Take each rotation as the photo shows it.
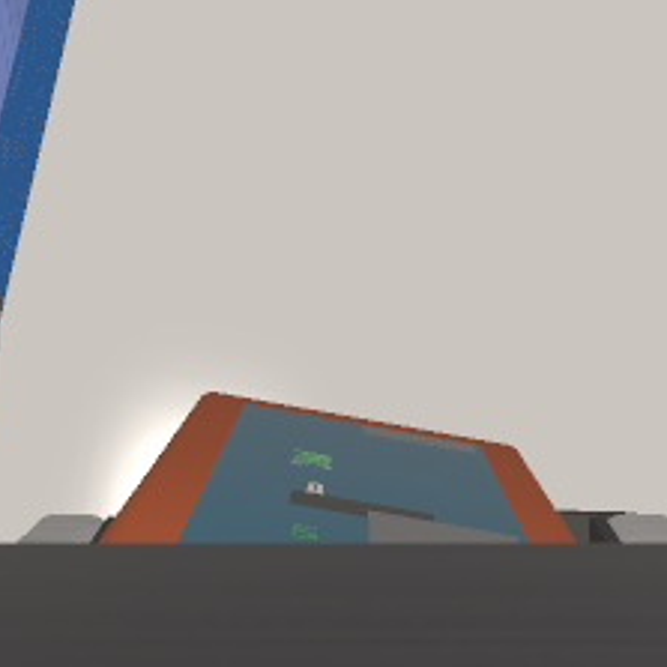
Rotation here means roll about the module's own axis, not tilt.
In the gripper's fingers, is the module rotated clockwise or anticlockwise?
Clockwise
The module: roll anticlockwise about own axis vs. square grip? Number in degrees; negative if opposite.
-10
